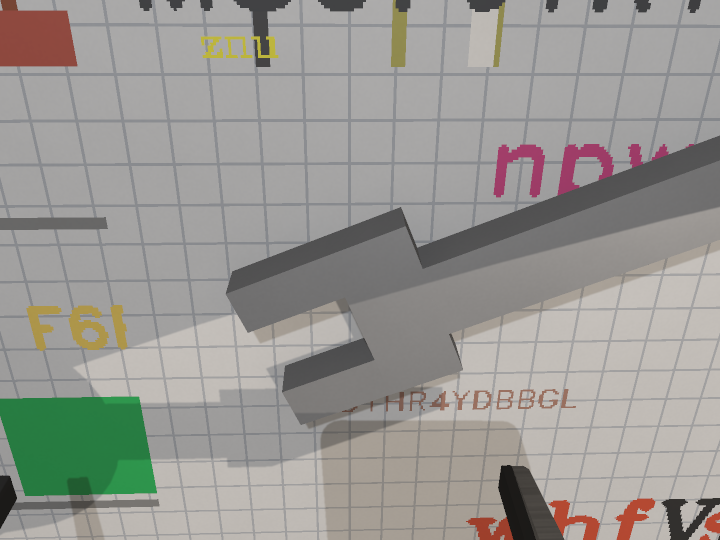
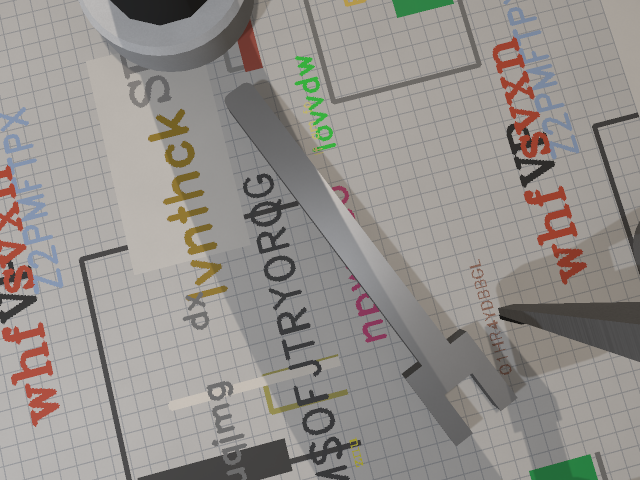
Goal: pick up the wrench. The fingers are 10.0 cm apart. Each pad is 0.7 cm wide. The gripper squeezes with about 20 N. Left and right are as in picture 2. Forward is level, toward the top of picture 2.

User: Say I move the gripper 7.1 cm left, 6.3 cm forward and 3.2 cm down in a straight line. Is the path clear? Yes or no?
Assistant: No
